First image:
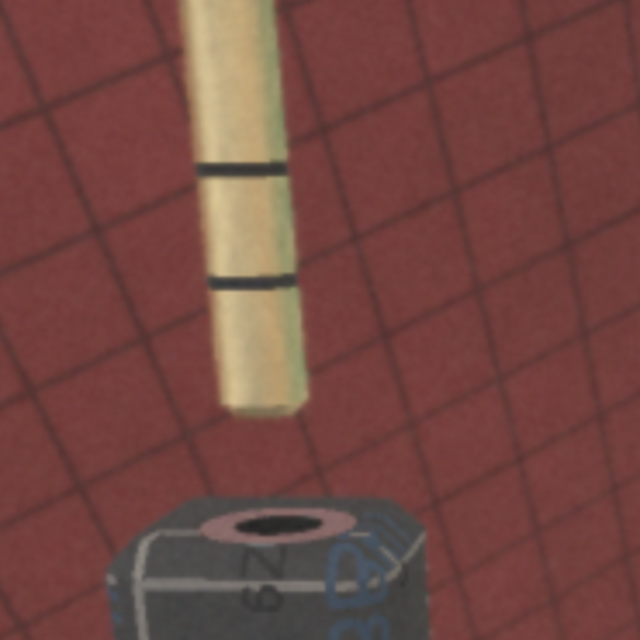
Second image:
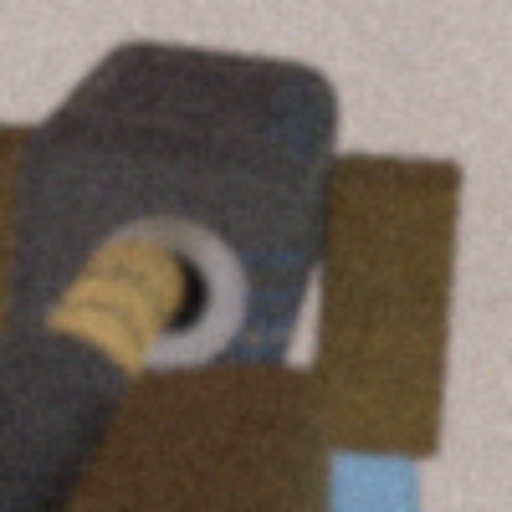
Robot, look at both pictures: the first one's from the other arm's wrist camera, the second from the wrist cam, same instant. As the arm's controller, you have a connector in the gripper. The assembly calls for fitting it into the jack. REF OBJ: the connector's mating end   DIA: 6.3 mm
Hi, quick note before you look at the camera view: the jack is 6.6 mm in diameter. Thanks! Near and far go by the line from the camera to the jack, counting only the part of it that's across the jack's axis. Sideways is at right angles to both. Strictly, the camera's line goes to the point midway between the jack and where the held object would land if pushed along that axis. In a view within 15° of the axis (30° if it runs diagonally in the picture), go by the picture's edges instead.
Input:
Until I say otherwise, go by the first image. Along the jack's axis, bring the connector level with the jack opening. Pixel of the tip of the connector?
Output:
(274, 515)
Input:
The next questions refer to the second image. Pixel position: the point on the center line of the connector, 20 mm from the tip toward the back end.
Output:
(79, 367)
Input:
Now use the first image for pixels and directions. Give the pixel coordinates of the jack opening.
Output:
(278, 525)
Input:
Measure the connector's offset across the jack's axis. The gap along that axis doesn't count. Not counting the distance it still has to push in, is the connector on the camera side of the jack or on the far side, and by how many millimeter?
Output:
On the far side, 3 mm.
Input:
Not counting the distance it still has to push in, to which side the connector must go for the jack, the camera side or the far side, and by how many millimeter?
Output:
To the camera side, 3 mm.
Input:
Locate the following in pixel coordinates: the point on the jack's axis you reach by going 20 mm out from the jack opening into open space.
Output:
(254, 242)
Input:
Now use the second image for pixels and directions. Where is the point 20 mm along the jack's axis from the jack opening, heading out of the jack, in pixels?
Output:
(120, 380)
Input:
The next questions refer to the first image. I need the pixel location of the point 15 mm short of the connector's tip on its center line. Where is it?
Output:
(244, 199)
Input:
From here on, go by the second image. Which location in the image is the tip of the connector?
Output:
(136, 277)
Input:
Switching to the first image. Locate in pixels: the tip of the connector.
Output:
(265, 412)
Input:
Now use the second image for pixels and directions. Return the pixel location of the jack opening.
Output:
(166, 293)
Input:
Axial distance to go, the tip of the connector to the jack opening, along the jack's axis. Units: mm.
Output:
8 mm
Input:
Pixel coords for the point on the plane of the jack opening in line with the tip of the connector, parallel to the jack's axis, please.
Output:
(153, 248)
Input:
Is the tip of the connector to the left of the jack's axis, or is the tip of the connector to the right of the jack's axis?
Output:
Left
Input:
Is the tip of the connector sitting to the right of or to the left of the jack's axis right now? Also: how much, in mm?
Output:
2 mm left
